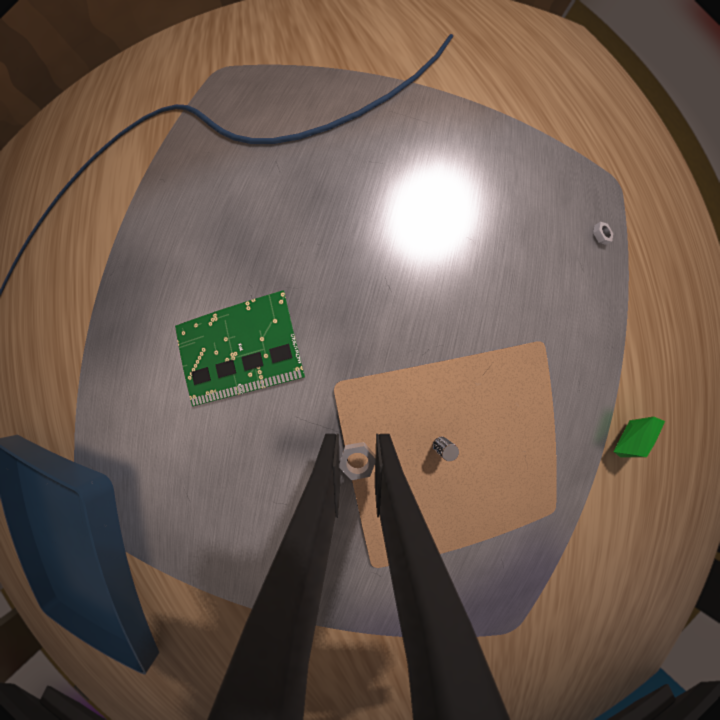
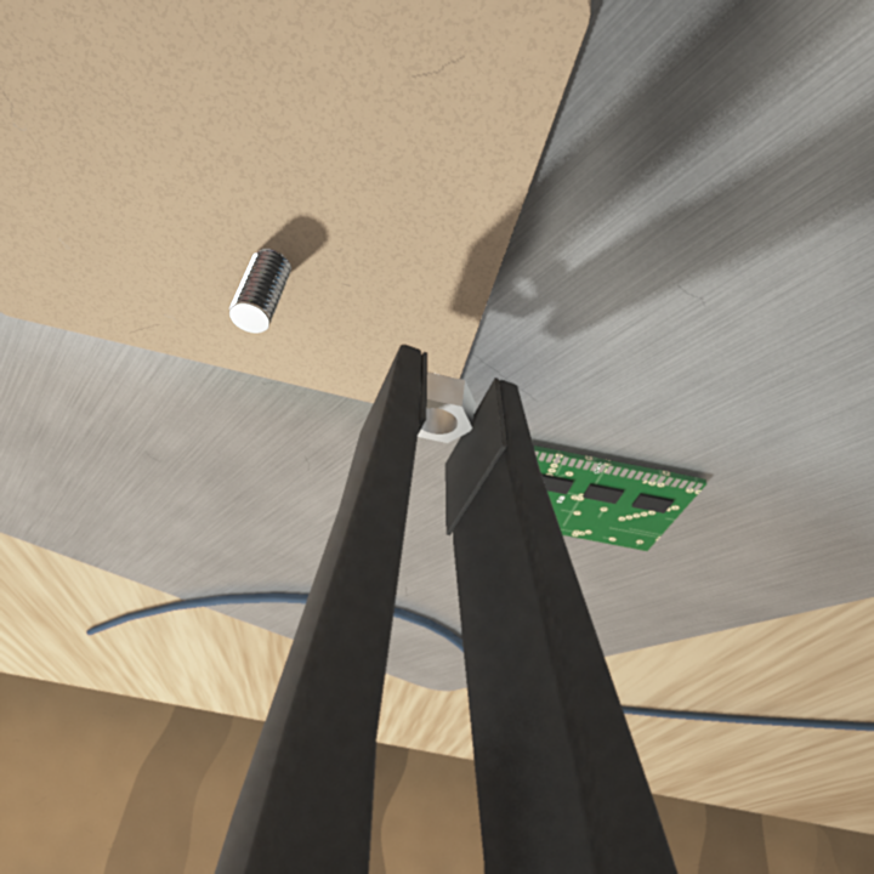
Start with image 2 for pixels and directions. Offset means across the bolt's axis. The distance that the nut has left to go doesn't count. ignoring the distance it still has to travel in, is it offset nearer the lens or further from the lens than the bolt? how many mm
further from the lens, 4 mm
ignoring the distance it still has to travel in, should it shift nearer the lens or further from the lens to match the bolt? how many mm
nearer the lens, 4 mm
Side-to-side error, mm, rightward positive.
39 mm
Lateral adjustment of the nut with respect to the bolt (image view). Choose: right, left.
Left
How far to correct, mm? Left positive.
39 mm
